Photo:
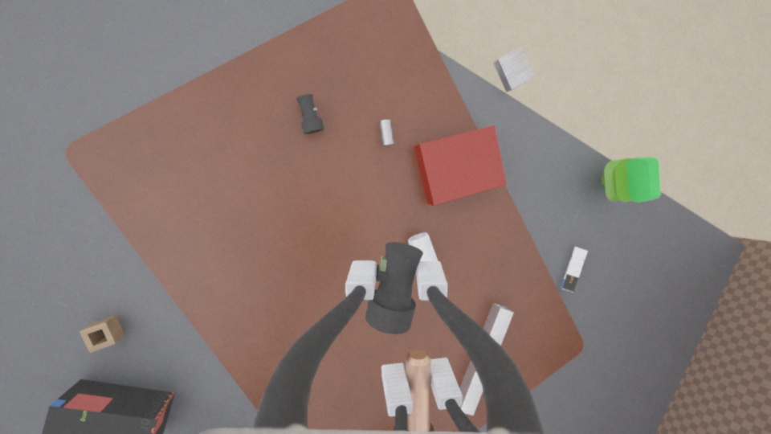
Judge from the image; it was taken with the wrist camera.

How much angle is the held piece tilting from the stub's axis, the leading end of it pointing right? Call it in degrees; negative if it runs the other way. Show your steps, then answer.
Leading end at (387, 321)
30 mm back along its center line: (401, 263)
If it were straight, that would be at (386, 262)
The difference has a component of 14.9 px right
At about 2.18 px/mm, that's 14.9 / 2.18 = 6.8 mm
Its back end leans asin(6.8 / 30) = 13° that way, so its leading end points left
Final answer: -13
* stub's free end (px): (418, 354)
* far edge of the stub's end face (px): (417, 349)
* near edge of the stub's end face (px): (418, 359)
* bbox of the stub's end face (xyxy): [409, 349, 426, 359]
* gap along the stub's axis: 18.0 mm
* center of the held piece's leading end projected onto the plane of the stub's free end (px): (388, 354)
